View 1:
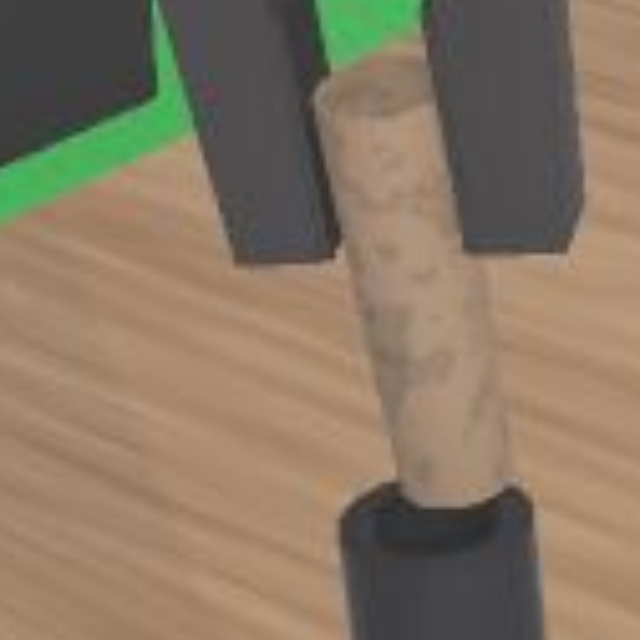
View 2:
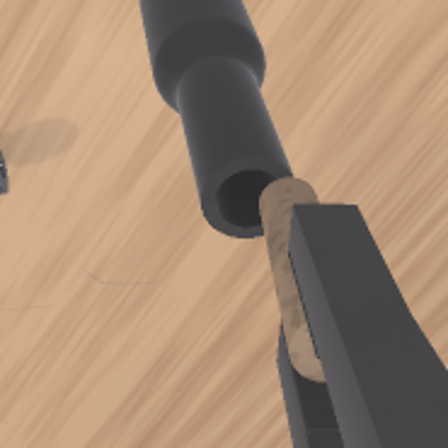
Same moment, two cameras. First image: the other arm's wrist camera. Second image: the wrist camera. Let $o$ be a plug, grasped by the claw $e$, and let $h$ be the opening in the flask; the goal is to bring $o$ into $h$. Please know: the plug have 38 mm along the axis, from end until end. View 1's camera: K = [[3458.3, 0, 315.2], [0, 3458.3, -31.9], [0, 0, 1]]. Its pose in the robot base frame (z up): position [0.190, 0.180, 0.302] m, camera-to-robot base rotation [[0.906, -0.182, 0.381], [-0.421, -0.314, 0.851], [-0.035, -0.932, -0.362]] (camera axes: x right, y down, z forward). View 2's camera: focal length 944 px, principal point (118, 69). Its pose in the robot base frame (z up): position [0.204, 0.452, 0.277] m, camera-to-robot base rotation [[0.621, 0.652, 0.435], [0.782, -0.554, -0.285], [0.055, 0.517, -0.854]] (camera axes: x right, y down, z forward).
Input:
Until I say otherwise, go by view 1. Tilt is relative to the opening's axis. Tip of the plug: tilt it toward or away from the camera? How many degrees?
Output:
Toward, 2.4°

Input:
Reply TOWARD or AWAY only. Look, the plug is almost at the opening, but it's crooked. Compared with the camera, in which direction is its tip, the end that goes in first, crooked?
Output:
AWAY

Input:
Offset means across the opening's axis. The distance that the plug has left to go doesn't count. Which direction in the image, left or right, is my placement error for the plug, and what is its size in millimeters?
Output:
Right, 2.3 mm

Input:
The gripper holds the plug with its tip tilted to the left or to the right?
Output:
The tip is tilted to the right.

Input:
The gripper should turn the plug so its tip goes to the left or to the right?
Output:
So the tip goes to the left.

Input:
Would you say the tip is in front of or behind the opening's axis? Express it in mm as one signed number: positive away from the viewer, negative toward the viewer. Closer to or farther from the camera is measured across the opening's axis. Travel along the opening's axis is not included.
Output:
6.2
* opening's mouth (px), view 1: (435, 520)
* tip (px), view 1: (457, 477)
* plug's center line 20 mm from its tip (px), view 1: (418, 276)
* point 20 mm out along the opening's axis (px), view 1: (411, 309)
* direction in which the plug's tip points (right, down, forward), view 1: [0.18, 0.91, 0.38]
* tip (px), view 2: (288, 202)
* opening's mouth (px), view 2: (249, 198)
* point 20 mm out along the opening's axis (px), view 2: (272, 273)
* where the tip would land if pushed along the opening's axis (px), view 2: (287, 200)
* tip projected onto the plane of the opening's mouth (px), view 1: (458, 482)
